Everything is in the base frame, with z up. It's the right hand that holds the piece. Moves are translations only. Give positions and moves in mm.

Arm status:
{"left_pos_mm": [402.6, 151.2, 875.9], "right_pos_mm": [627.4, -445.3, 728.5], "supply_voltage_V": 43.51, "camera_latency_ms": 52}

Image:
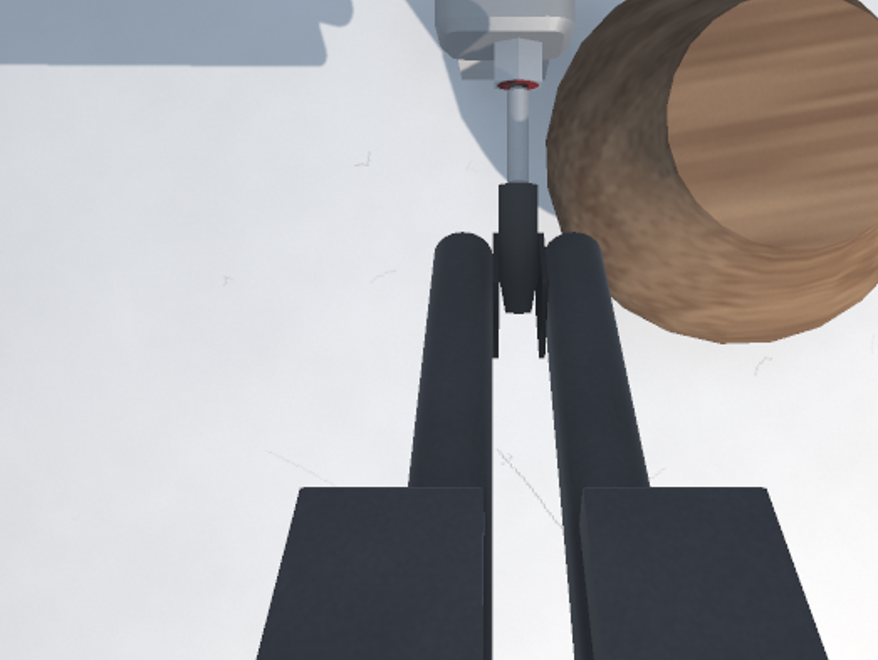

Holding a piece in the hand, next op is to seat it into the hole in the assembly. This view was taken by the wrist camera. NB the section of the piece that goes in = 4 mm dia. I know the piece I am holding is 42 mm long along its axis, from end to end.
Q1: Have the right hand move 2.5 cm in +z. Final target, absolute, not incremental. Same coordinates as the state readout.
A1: [627.4, -445.3, 753.5]
